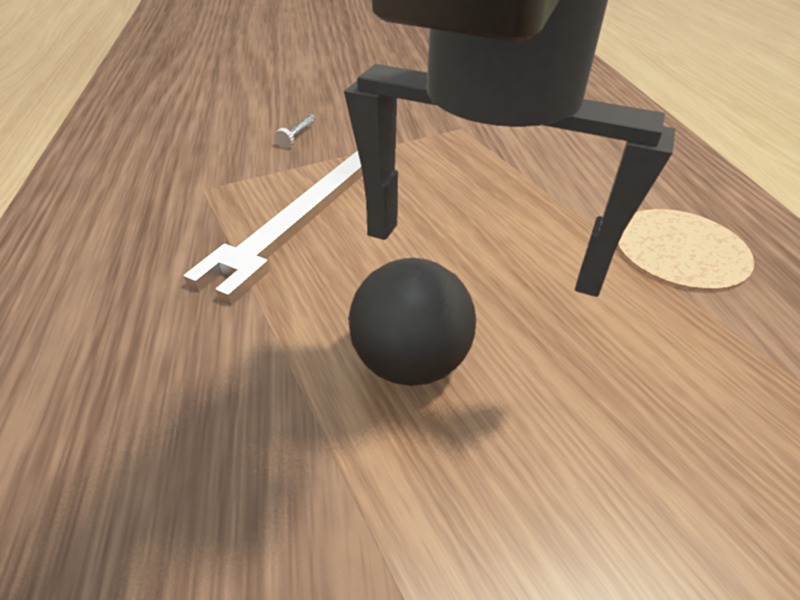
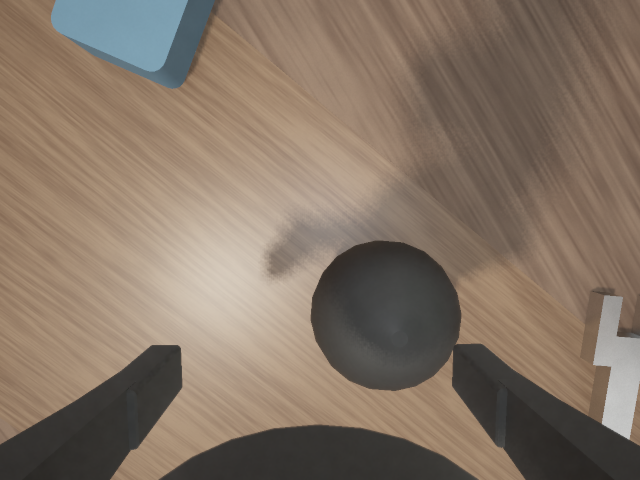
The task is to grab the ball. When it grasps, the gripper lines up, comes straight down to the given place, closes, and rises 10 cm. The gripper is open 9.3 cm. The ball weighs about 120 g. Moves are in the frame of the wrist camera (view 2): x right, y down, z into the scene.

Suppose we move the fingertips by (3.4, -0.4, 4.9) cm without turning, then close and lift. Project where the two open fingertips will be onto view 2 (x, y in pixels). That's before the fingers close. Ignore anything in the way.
(291, 323) and (484, 323)

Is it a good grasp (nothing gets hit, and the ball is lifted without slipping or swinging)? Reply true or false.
true
